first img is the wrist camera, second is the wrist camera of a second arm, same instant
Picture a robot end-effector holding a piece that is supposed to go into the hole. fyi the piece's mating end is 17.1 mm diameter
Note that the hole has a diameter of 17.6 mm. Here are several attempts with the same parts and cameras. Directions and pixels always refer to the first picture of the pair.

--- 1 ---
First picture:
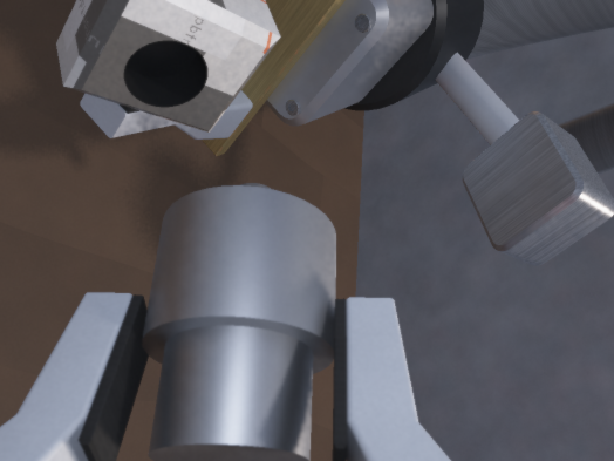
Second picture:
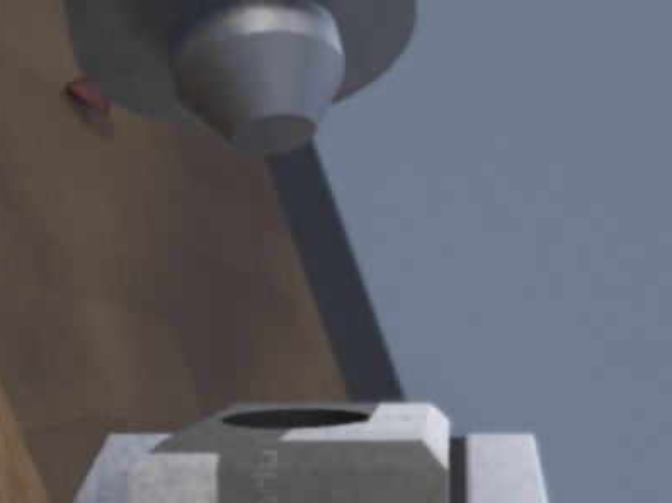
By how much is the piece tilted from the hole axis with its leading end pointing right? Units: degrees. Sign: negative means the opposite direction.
19
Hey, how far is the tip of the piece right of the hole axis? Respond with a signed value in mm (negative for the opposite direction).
10
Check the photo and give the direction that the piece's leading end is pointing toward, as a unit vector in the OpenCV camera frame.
[0.01, -0.89, 0.45]
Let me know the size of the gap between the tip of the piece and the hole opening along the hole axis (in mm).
30 mm

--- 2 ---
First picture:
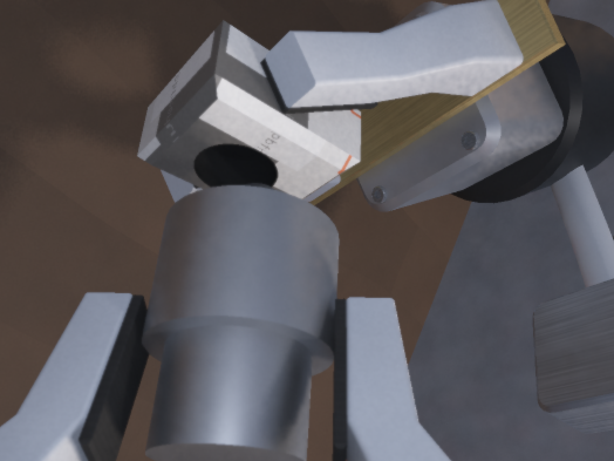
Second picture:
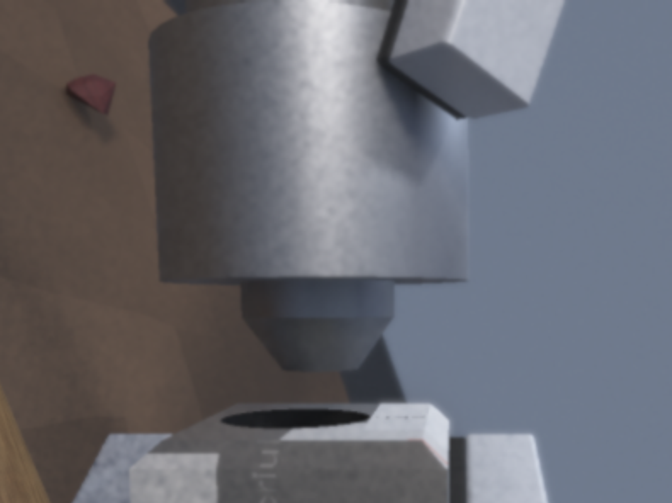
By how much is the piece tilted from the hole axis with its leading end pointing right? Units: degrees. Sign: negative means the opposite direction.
1
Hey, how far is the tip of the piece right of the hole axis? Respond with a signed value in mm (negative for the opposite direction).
5
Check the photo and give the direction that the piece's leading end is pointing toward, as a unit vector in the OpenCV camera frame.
[0.04, -0.89, 0.45]
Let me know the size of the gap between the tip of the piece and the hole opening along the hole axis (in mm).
6 mm

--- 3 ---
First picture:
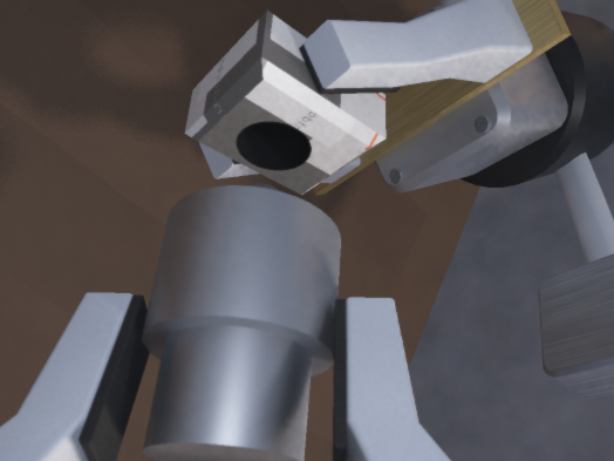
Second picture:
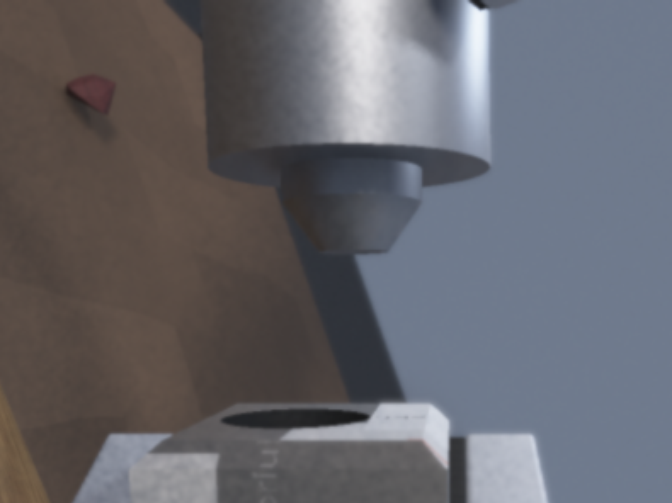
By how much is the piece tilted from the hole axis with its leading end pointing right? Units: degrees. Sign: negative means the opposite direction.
2
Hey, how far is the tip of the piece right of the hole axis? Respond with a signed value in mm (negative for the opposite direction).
-2
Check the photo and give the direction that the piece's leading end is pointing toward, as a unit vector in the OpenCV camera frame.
[0.06, -0.89, 0.45]
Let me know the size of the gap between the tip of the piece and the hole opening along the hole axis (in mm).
20 mm

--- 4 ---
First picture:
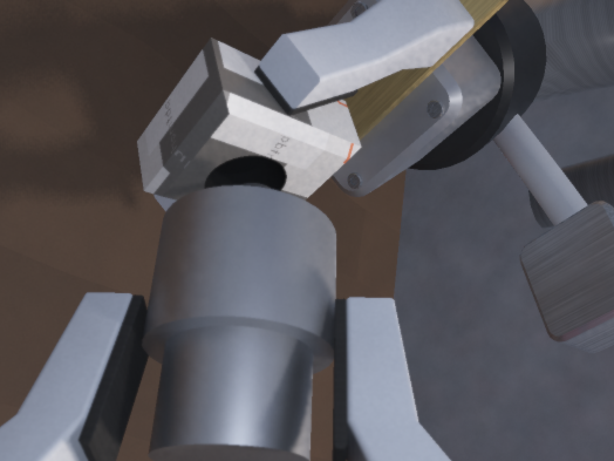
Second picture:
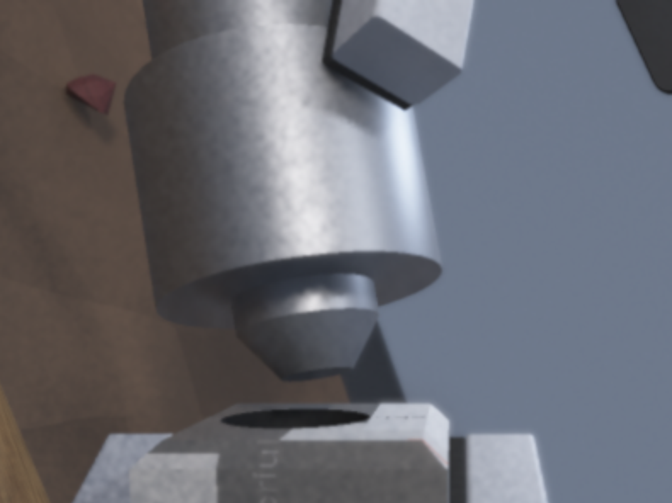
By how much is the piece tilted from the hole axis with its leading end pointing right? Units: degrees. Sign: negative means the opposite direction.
15
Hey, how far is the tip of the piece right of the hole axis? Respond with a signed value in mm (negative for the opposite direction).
1
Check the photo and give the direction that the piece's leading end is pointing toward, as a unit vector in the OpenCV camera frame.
[0.01, -0.89, 0.45]
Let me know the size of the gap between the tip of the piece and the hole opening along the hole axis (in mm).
5 mm

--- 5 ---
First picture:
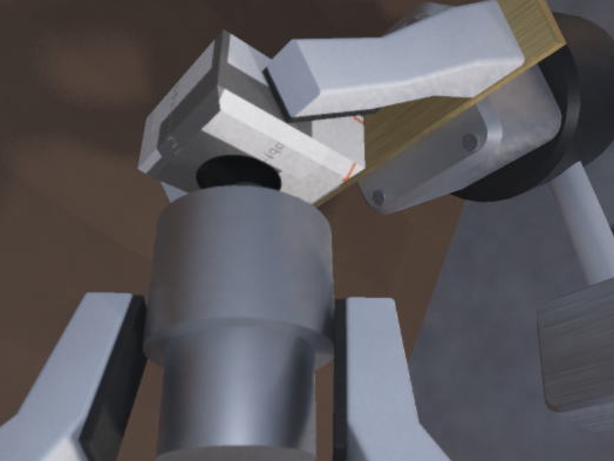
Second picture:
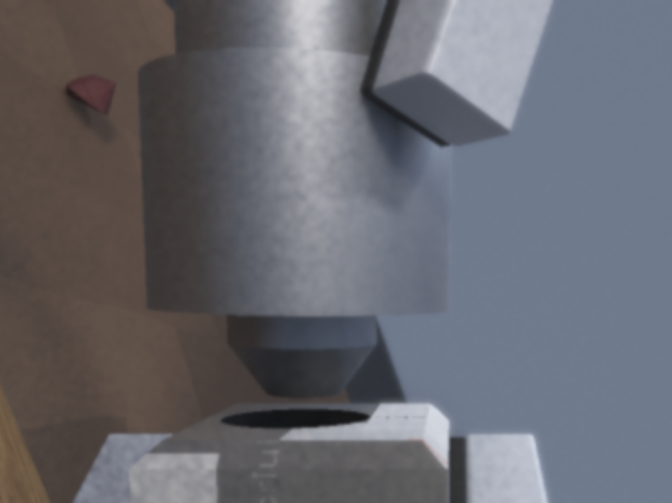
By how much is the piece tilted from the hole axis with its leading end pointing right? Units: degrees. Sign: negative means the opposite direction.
-2
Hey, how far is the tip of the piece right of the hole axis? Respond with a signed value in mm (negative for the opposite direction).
2
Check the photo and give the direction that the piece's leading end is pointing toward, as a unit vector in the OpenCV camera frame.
[-0.04, -0.90, 0.44]
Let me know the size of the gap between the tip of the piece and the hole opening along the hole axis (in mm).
3 mm

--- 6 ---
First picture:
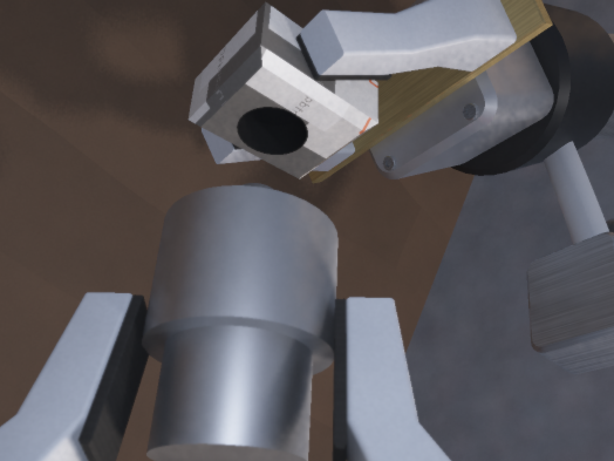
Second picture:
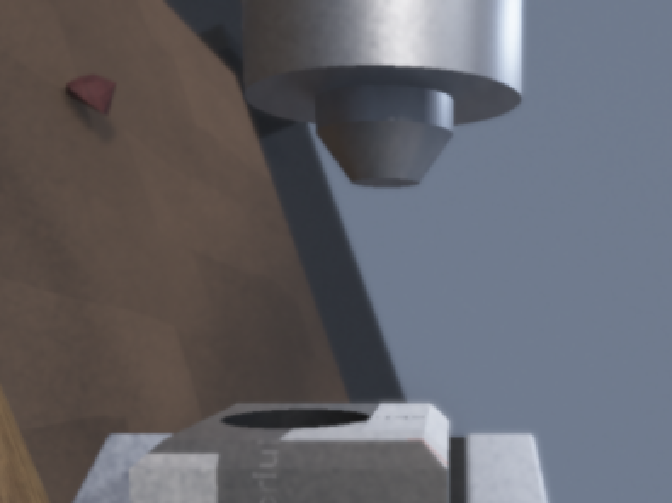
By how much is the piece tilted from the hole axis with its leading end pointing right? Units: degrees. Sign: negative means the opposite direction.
0
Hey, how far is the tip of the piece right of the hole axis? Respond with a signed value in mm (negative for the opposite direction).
-2
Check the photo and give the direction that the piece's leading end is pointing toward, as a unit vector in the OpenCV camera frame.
[0.03, -0.89, 0.45]
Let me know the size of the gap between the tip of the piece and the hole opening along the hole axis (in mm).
28 mm
